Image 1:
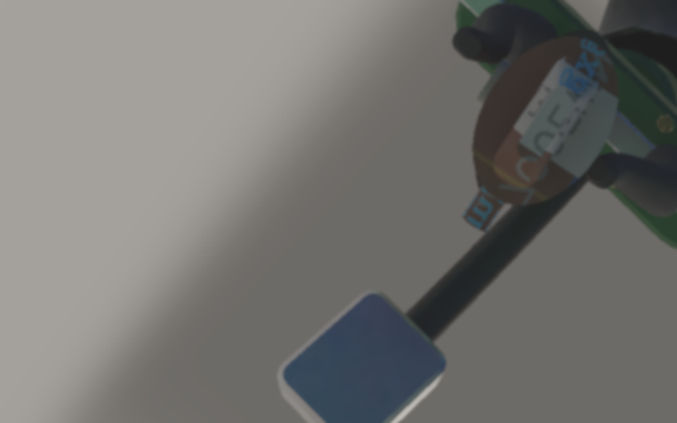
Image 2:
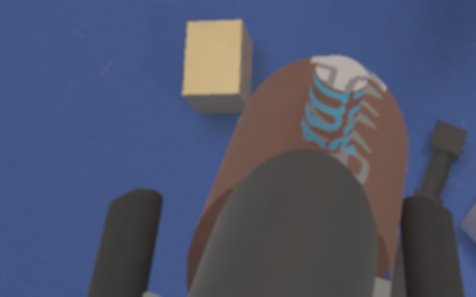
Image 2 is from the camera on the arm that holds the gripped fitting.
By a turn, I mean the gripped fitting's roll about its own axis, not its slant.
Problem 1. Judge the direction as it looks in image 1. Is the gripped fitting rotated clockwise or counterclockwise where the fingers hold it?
counterclockwise
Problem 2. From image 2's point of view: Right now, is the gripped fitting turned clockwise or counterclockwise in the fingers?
clockwise
